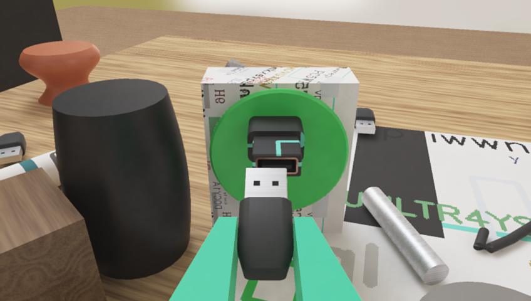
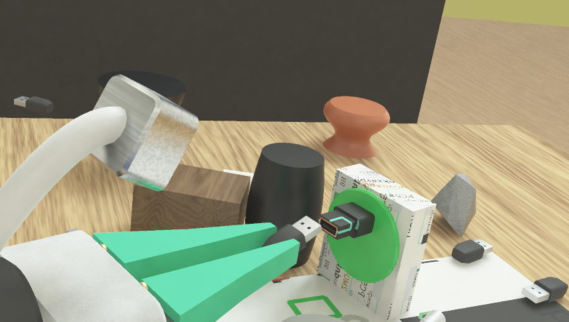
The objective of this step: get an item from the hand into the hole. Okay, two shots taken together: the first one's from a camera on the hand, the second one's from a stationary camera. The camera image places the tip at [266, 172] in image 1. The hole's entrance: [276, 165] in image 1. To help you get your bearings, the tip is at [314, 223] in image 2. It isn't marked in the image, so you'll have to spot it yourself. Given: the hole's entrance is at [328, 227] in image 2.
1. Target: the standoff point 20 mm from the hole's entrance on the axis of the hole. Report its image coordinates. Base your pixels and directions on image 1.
[278, 203]
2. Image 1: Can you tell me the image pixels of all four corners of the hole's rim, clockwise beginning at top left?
[257, 159], [296, 159], [295, 172], [257, 172]
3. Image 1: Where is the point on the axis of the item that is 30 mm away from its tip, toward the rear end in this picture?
[265, 268]
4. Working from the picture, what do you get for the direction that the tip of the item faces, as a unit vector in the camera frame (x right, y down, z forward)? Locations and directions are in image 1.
[0.01, -0.76, 0.65]
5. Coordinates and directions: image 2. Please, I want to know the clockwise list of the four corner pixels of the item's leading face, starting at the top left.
[306, 215], [321, 225], [322, 231], [307, 221]
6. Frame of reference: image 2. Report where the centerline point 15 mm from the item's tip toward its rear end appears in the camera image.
[293, 238]
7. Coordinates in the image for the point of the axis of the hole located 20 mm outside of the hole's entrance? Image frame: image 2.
[300, 235]
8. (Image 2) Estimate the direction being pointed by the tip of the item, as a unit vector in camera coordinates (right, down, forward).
[0.75, -0.47, 0.46]
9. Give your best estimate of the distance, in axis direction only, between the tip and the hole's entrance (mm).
8 mm
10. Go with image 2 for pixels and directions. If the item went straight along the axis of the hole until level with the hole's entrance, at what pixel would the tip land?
[324, 220]
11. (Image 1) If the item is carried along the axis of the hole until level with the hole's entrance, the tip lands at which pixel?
[266, 159]
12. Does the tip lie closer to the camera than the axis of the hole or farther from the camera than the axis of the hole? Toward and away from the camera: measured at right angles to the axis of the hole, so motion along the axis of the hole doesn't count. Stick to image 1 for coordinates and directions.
Closer
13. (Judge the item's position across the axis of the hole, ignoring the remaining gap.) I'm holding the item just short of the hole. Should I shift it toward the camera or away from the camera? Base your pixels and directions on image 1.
I should shift it away from the camera.
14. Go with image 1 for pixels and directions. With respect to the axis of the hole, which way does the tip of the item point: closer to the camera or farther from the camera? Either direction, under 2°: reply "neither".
Closer
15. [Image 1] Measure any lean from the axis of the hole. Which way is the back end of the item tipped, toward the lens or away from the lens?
Away from the lens
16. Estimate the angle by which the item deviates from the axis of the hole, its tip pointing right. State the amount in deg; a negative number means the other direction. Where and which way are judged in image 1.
1
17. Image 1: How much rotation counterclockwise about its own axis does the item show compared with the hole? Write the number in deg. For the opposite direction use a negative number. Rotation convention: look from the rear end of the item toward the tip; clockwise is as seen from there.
0
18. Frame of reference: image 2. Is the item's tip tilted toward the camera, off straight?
Yes.
